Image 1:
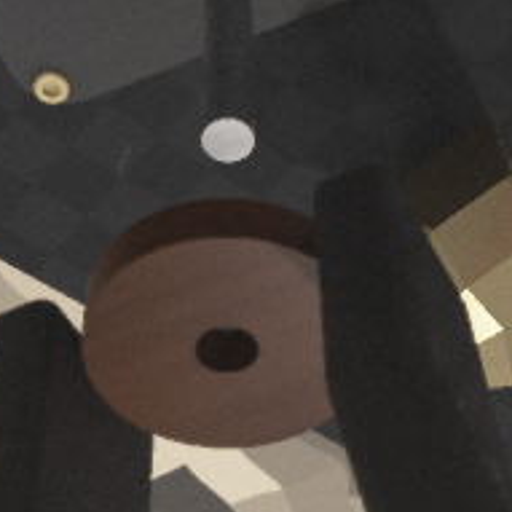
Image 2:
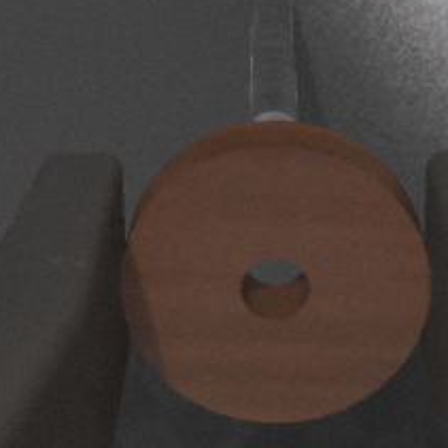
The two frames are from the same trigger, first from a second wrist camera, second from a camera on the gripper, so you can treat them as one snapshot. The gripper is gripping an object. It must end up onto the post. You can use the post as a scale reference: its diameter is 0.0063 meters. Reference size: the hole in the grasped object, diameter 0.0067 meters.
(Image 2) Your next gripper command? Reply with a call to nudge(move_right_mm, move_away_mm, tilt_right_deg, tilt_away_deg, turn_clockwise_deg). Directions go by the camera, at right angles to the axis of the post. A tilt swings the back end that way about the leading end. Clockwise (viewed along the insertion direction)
nudge(0.0, 0.1, 0, 0, 0)
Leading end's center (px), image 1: (227, 307)
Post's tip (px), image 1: (227, 140)
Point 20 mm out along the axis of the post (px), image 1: (227, 249)
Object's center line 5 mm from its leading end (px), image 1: (227, 340)
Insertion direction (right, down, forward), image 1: [0.00, -0.70, 0.72]
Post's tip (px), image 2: (273, 134)
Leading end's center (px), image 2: (274, 255)
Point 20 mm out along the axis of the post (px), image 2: (274, 211)
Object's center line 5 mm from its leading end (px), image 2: (275, 281)
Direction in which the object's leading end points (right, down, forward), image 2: [0.02, -0.27, 0.96]
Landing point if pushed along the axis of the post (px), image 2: (273, 133)
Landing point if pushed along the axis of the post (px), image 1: (228, 141)

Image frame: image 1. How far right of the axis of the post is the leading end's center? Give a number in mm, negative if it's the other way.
0.1
